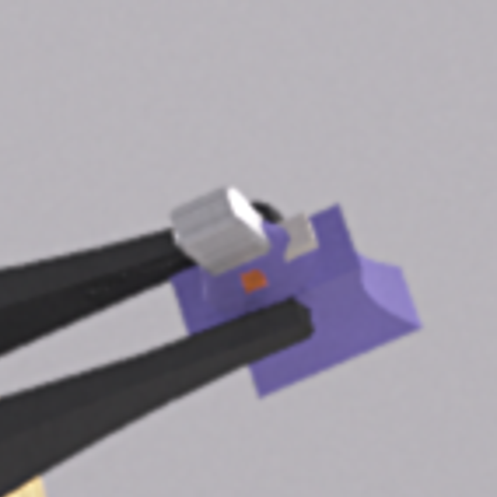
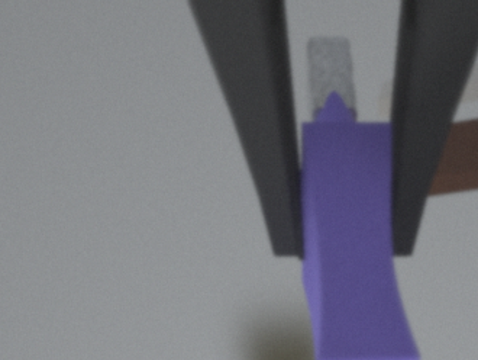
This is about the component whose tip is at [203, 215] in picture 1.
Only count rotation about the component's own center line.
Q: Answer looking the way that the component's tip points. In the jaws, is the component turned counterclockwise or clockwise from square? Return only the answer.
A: clockwise
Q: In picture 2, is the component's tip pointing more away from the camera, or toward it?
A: away
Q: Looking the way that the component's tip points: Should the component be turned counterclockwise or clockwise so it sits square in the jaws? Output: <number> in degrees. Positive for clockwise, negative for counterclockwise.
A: -4
